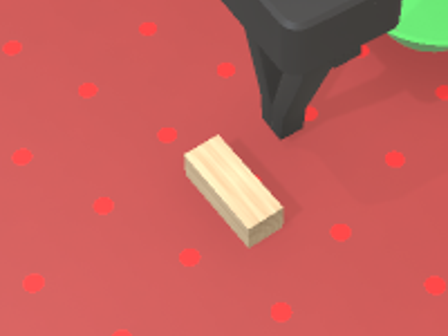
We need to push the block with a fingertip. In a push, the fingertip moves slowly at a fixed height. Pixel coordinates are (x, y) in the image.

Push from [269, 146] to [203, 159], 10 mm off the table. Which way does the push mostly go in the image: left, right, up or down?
left

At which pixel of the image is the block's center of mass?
[233, 190]

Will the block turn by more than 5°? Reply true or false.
true
